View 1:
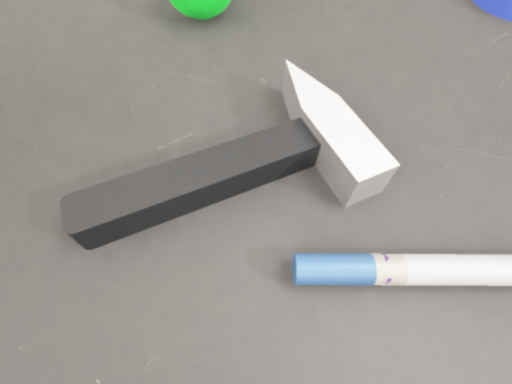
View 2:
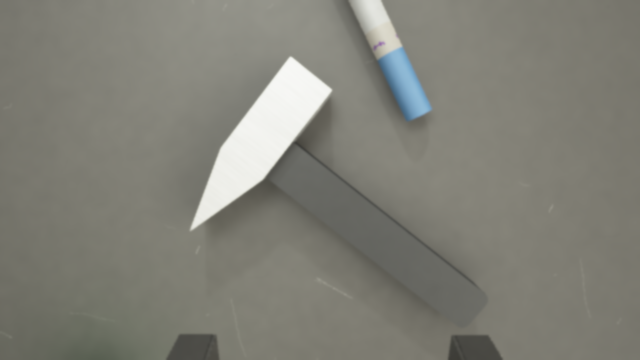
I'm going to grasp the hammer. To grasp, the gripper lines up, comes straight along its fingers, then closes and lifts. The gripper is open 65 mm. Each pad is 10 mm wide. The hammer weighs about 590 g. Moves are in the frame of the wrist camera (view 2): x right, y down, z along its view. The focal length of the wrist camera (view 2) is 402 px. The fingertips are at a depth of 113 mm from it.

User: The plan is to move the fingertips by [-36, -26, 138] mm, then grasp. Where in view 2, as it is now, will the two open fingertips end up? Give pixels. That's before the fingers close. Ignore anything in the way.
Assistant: [216, 213] and [320, 213]

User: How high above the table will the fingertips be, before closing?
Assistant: 3 mm

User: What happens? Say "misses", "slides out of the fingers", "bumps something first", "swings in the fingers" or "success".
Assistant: bumps something first
